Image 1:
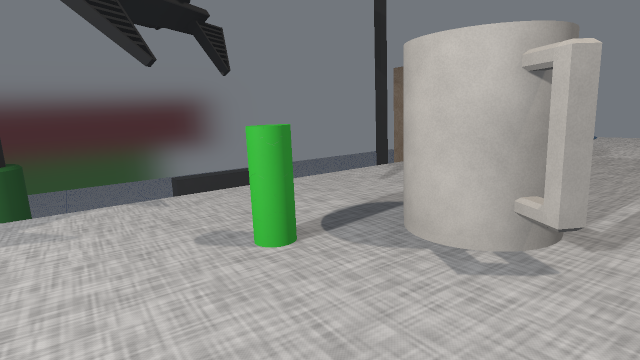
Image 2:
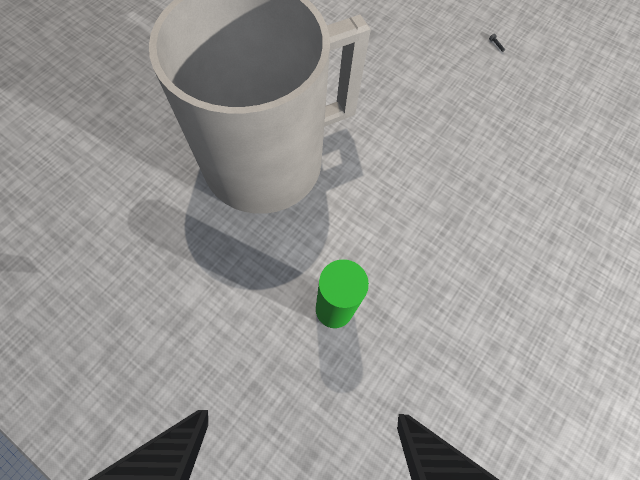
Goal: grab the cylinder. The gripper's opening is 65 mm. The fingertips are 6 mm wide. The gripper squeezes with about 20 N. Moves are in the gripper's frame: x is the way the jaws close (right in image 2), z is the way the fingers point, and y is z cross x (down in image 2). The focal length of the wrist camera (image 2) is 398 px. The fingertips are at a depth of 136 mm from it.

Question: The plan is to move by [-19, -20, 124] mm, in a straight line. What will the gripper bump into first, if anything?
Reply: The cylinder

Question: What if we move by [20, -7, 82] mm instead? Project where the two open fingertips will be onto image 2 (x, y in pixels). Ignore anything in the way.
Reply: [284, 303] and [404, 307]

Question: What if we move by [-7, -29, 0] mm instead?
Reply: [182, 338] and [383, 343]

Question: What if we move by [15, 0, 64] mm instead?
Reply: [271, 330] and [401, 334]

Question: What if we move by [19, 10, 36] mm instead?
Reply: [273, 383] and [421, 387]

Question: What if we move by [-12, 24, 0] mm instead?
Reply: [176, 474] and [359, 477]
